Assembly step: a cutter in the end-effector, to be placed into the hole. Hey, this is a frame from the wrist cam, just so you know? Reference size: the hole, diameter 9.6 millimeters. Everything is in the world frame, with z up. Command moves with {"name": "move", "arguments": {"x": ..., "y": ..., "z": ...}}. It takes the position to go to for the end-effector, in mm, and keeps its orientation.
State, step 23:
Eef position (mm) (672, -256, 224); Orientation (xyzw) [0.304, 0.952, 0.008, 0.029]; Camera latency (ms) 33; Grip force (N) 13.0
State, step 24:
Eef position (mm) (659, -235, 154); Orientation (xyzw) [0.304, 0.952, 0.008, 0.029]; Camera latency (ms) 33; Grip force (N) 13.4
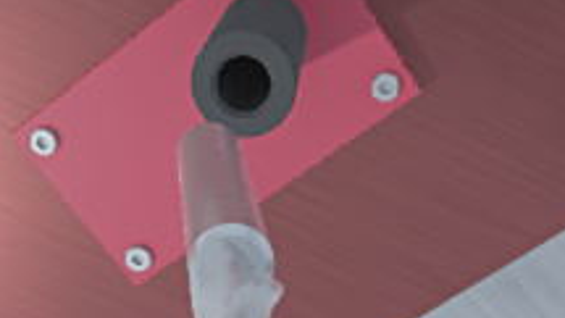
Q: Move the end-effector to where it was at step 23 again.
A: {"name": "move", "arguments": {"x": 672, "y": -256, "z": 224}}
